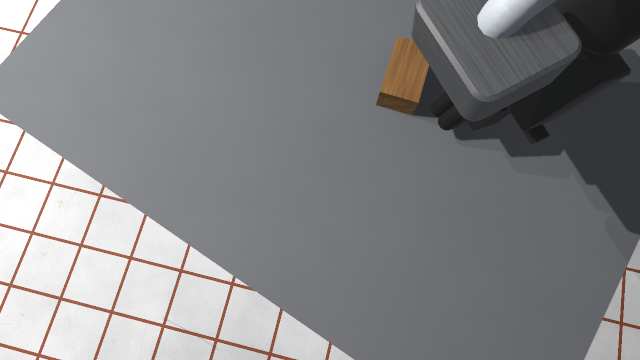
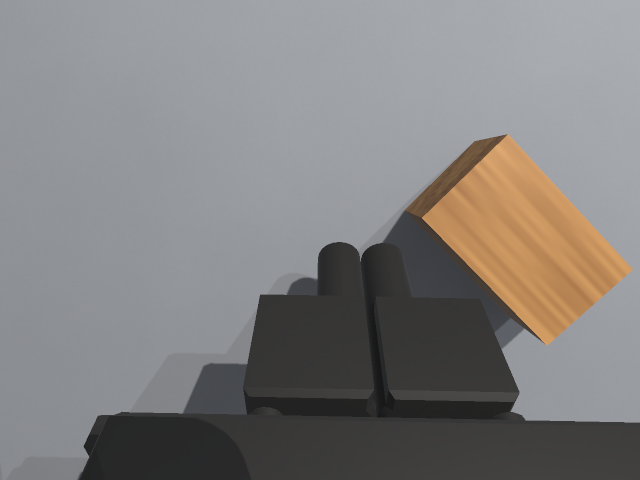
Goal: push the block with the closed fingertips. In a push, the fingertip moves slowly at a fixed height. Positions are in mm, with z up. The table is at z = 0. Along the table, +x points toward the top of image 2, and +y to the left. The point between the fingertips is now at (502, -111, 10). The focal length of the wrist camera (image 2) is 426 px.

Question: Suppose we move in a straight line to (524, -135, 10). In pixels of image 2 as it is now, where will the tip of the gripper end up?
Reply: (462, 184)

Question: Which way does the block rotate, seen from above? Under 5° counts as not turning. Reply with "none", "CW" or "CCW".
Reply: CW

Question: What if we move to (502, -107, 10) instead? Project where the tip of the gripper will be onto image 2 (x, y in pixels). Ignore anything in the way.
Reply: (343, 271)

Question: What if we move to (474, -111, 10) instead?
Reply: (357, 377)
